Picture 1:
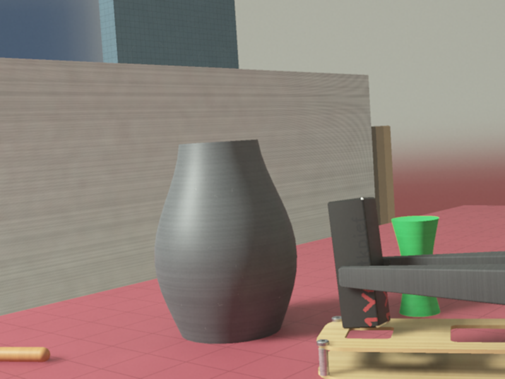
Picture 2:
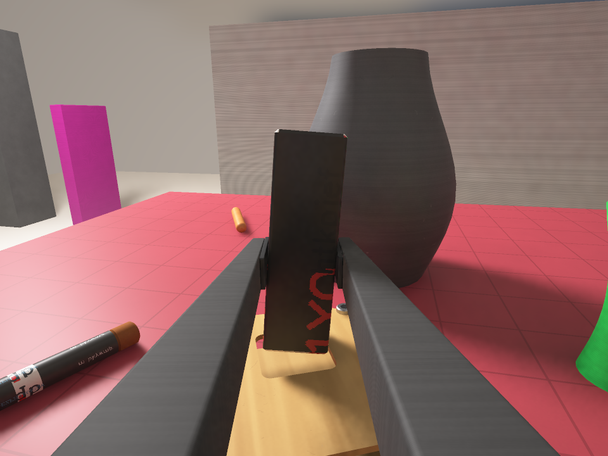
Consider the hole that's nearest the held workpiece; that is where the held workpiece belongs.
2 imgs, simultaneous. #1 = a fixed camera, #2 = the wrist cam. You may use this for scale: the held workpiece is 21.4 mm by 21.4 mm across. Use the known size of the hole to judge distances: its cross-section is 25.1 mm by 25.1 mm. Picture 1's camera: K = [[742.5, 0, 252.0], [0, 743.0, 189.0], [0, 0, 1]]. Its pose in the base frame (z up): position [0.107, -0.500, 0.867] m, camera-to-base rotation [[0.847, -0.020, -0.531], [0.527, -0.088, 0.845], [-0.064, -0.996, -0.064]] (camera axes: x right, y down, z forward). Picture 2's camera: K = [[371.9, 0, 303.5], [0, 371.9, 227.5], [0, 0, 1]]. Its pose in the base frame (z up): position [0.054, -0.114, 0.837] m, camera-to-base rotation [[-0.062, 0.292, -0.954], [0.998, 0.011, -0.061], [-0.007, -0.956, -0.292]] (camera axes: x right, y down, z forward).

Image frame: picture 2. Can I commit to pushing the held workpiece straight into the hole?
No. Tilt the held workpiece's top 5 degrees to the left and 6 degrees nearer to the camera, pivoting on its leading end. Roll it 12 degrees anticlockwise, as seen from its top. Shift the held workpiece 1.5 mm nearer to the camera. Then guide it straight in.
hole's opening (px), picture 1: [369, 332]
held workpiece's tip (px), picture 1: [366, 325]
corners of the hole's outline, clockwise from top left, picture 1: [350, 326], [394, 326], [390, 338], [343, 338]
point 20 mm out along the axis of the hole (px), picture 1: [367, 296]
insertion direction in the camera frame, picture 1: [0.06, 1.00, 0.06]
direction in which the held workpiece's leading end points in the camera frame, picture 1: [0.12, 0.99, -0.05]
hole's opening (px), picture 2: [293, 350]
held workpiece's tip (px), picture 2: [295, 338]
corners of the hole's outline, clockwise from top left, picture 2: [254, 335], [319, 326], [339, 367], [262, 379]
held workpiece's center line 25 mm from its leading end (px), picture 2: [300, 270]
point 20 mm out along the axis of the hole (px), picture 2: [292, 299]
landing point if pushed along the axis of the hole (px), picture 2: [295, 347]
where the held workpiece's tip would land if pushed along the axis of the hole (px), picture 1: [367, 332]
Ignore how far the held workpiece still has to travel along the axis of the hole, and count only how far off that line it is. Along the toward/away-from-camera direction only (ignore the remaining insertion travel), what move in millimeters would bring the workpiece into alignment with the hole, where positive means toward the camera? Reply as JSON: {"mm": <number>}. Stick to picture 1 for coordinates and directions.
{"mm": 1.1}
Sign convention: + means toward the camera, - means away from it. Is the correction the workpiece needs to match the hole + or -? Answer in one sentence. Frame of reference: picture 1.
The correction is +.
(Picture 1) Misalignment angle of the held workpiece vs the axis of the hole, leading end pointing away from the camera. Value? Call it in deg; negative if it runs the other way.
-6
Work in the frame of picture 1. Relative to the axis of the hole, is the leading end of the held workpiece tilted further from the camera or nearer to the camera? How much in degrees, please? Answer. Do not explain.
6 degrees nearer
